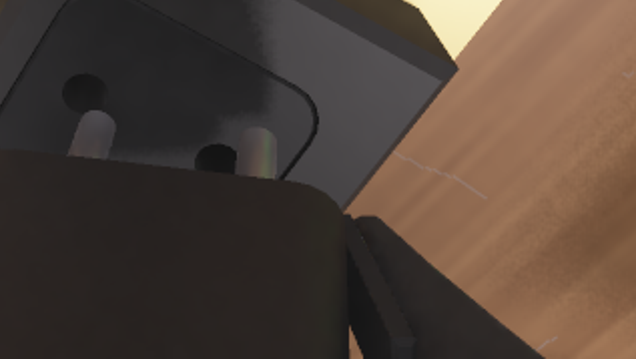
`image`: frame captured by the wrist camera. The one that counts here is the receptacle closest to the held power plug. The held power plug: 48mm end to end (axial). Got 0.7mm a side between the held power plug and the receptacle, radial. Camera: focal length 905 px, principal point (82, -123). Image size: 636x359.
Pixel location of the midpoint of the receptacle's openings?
(151, 129)
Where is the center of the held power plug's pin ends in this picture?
(176, 131)
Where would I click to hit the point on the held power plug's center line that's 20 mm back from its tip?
(148, 259)
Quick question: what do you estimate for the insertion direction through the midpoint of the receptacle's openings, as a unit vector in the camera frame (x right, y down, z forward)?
[0.06, -0.31, 0.95]
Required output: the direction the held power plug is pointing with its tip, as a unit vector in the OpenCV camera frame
[0.24, -0.39, 0.89]
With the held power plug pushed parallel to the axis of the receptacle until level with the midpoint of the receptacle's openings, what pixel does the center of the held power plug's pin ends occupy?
(175, 111)
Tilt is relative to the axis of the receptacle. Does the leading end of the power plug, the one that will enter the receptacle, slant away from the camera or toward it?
toward
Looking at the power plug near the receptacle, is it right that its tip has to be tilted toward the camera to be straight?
No
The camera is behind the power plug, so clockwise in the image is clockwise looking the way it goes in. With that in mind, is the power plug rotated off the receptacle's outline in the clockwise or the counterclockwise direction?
It's rotated off in the counterclockwise direction.
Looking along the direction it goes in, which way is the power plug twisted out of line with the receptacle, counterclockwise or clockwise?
It's twisted 32° counterclockwise out of line.
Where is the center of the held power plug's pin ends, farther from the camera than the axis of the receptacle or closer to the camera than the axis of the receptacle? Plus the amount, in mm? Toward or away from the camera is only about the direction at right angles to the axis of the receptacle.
2.4 mm closer
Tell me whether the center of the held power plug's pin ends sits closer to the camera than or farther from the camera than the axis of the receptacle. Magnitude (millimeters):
2.4 mm closer
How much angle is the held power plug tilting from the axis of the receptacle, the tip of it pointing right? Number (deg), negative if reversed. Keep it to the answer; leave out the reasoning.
10
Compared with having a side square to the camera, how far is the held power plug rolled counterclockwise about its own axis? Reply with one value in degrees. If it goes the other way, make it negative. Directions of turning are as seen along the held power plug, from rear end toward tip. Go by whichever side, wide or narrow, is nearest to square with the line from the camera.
11
